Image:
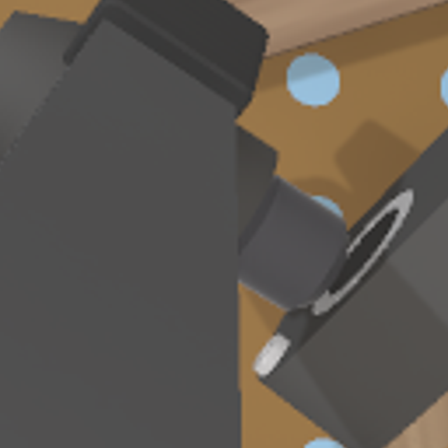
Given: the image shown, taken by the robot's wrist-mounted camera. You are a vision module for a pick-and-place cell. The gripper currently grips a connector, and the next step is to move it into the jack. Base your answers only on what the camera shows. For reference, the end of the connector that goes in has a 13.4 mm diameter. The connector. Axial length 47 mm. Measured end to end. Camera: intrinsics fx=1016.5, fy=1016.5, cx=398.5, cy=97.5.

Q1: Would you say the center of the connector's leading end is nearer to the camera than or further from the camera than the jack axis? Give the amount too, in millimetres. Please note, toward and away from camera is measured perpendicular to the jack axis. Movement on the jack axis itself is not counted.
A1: Hard to tell from this view: probably between 7.0 mm nearer and 4.0 mm further. I'd look again from closer, or from another side.

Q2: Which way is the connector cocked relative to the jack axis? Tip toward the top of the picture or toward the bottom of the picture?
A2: Up

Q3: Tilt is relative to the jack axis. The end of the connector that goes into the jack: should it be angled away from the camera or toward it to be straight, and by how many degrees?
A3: Toward the camera, 10°

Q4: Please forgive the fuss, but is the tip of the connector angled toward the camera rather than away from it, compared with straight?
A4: No
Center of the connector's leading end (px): (325, 271)
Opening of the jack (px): (363, 251)
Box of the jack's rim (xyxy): [328, 207, 398, 295]
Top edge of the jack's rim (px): (397, 208)
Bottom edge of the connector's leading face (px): (304, 303)
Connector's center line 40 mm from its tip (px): (42, 92)
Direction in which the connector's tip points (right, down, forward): [0.78, 0.56, 0.30]
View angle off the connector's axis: 71°
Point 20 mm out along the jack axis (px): (240, 152)
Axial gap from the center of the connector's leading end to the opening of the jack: 2.5 mm
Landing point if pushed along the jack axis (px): (341, 283)
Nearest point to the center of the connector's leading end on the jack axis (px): (348, 238)
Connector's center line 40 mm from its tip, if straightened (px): (68, 65)
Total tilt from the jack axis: 12°
